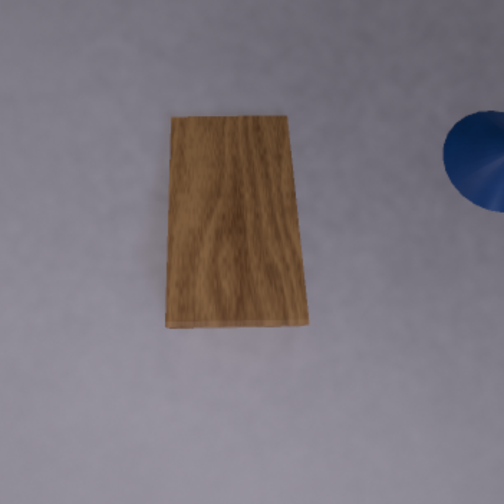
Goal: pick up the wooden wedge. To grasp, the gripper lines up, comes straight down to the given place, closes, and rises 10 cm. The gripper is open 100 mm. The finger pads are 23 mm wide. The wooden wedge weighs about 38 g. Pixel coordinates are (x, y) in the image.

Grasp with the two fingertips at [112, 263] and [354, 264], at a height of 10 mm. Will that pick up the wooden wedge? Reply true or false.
true
